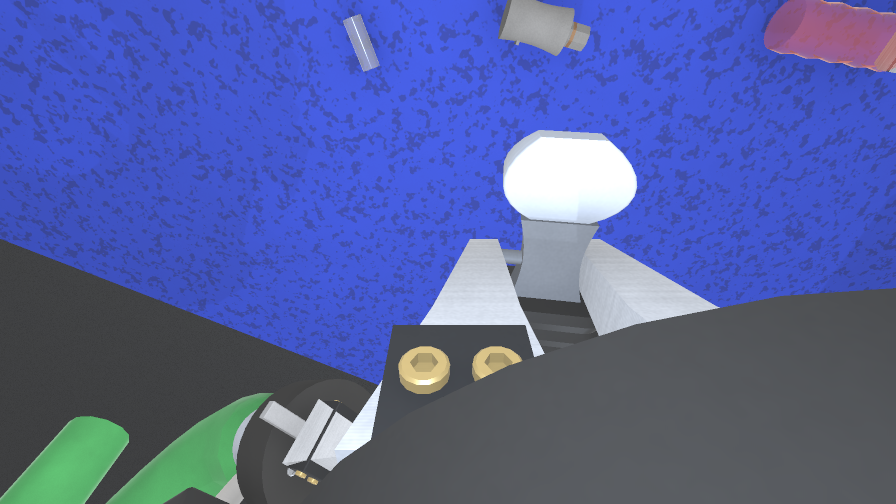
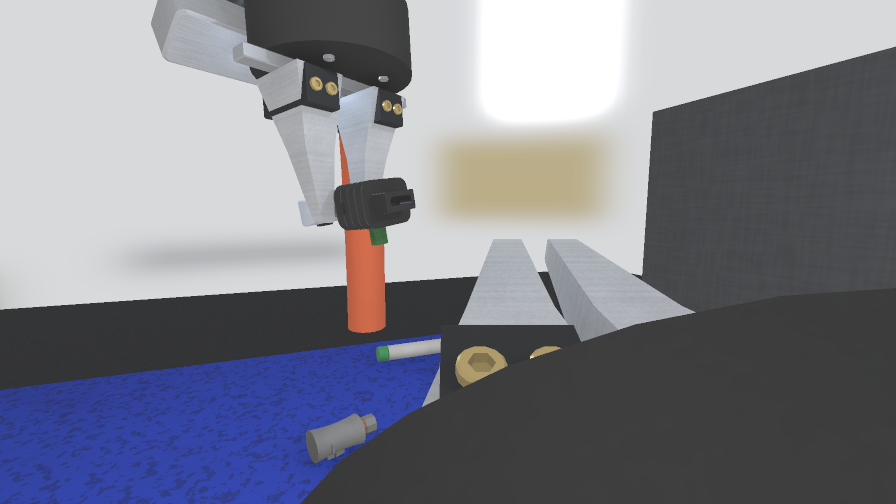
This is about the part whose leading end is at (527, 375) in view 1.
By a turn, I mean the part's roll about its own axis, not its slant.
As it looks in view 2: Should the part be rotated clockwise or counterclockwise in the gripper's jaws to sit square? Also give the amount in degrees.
8° clockwise
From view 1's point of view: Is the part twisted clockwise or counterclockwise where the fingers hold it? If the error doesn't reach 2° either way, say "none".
Clockwise
